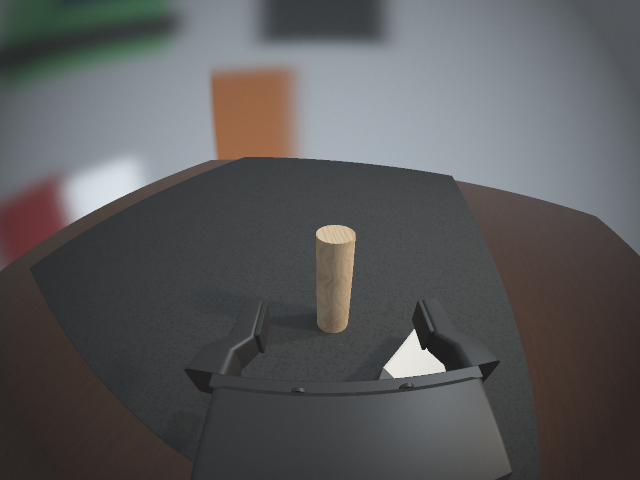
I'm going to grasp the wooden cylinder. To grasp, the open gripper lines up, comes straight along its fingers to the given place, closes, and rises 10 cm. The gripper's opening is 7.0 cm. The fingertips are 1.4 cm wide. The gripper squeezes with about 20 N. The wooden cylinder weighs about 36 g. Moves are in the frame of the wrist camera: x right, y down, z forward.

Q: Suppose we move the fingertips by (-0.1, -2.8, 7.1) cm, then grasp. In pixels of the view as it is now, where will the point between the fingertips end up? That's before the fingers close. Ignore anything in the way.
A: (334, 248)

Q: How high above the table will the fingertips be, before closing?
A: 8.2 cm

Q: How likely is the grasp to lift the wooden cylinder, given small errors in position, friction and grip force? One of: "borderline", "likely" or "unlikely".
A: likely

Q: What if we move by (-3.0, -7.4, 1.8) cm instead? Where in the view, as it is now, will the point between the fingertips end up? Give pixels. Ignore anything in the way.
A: (285, 167)

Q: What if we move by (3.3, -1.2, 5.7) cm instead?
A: (382, 271)

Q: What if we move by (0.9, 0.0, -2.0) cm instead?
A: (370, 325)

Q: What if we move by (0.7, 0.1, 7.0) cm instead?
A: (344, 286)
